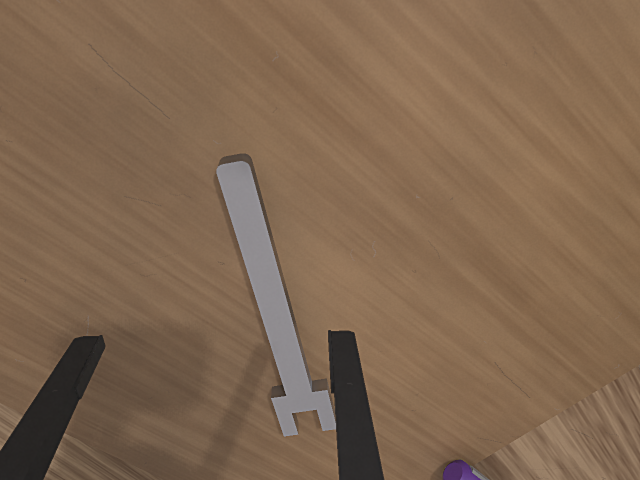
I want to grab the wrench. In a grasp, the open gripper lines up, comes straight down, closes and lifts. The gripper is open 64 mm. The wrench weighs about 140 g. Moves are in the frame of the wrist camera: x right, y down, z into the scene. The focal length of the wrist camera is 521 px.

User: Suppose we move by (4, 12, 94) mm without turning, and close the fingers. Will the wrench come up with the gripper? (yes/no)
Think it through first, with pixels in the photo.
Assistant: Open fingertips: (196, 327) and (333, 324)
Their height above the table: 4 mm
Way in: clear.
The fingers overlap it by 4 mm from their tips.
Width at the pads: 14 mm
Once gripped, the pads press on it about 10° from head-on.
Weight: about 140 g
Center of mass: (281, 327), 1 mm horizontally from the middle of where it's gripped
The pads can hold that.
Answer: yes
